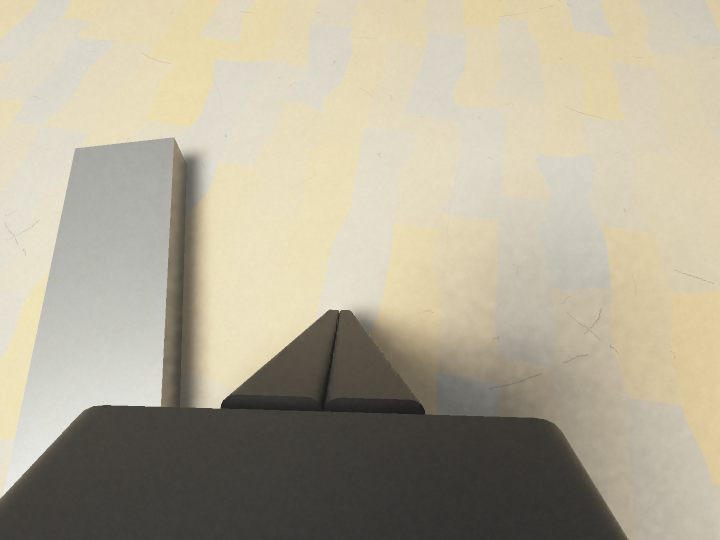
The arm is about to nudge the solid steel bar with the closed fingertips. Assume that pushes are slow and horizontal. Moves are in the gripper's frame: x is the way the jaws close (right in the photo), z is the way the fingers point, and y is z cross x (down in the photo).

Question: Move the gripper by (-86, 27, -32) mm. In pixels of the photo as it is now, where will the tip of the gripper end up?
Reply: (11, 471)

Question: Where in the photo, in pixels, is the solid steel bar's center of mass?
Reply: (118, 289)

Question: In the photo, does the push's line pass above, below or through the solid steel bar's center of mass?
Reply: Below it

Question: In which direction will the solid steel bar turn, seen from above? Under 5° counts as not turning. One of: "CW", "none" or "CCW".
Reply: CW

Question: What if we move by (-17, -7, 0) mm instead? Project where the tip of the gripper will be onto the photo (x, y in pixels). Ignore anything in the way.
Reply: (286, 312)

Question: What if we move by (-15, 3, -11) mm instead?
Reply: (287, 361)

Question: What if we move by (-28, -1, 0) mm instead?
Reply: (251, 327)
